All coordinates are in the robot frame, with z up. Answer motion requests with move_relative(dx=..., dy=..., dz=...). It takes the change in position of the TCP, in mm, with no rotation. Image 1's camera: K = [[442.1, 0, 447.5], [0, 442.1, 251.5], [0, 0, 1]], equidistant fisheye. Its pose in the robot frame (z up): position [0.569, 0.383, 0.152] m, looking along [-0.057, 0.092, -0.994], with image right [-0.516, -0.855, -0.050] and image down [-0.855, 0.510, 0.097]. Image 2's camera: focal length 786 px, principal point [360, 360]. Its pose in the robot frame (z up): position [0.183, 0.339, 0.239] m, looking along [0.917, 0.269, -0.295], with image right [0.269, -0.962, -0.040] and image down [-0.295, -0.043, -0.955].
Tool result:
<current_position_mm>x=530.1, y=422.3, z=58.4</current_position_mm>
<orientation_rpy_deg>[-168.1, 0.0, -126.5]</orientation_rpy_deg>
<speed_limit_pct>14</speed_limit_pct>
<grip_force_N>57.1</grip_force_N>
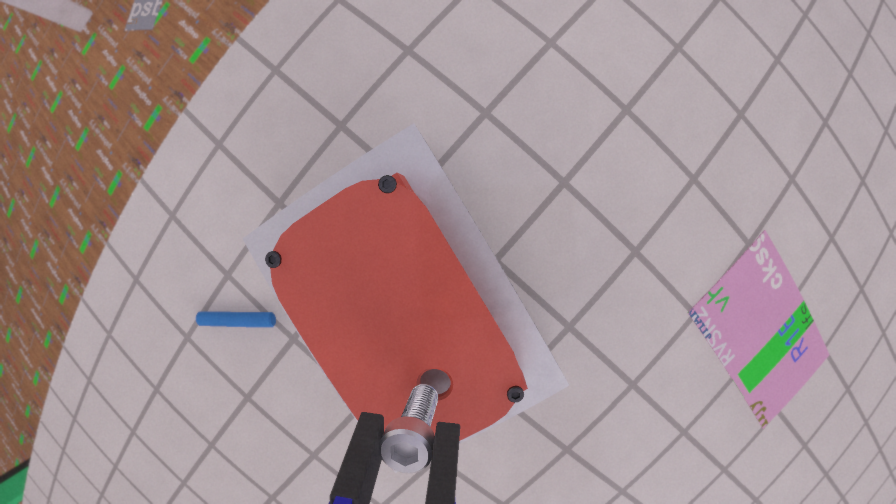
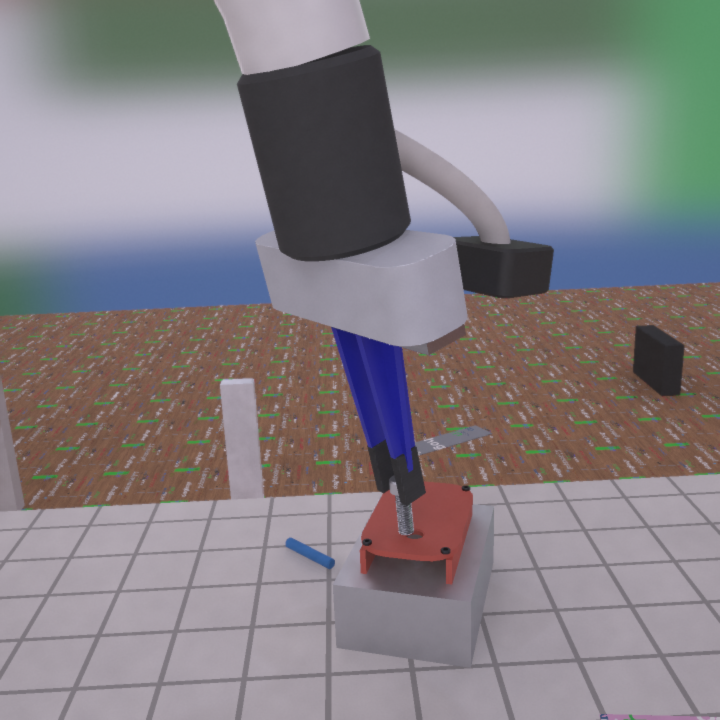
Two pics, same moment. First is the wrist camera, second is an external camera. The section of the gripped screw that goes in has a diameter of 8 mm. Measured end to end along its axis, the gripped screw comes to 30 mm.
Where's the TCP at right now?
x=530.1, y=422.3, z=58.4
